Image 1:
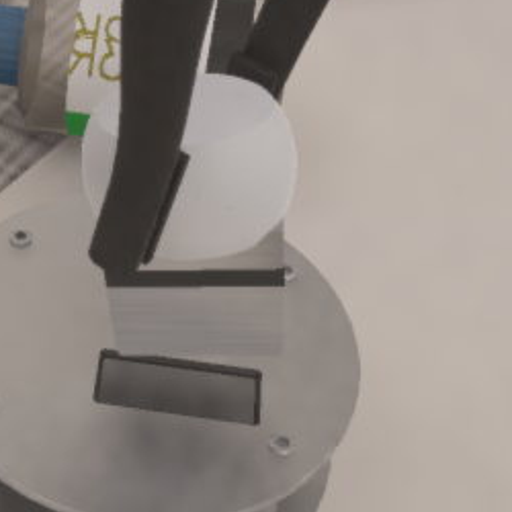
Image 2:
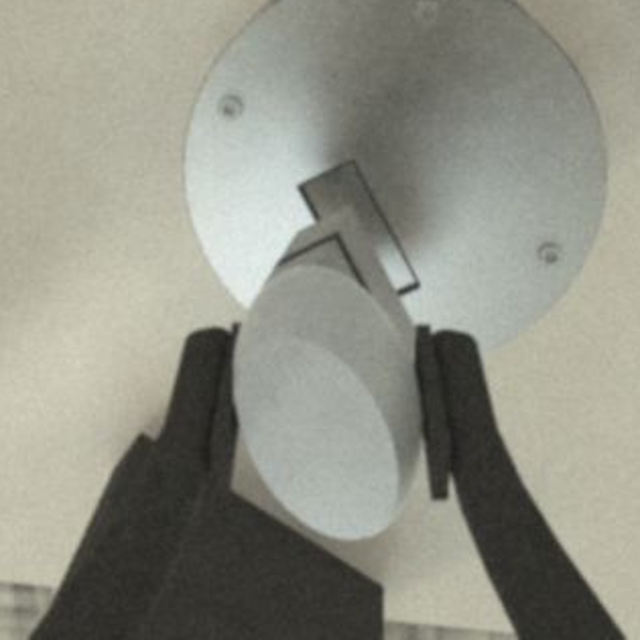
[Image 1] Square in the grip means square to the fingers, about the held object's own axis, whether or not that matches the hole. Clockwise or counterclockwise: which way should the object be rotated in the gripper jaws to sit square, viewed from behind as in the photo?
Clockwise

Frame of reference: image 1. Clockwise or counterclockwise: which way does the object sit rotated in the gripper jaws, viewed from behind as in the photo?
Counterclockwise

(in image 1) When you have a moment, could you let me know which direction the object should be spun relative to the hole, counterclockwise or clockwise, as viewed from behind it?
Clockwise

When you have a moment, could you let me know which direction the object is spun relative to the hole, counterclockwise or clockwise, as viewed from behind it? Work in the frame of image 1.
Counterclockwise

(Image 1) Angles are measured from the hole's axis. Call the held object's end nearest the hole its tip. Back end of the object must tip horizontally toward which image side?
Right

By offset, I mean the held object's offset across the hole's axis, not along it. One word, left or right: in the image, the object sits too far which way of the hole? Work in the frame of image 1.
right

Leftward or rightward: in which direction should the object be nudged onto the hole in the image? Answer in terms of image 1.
Leftward

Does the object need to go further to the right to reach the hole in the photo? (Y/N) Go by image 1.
N
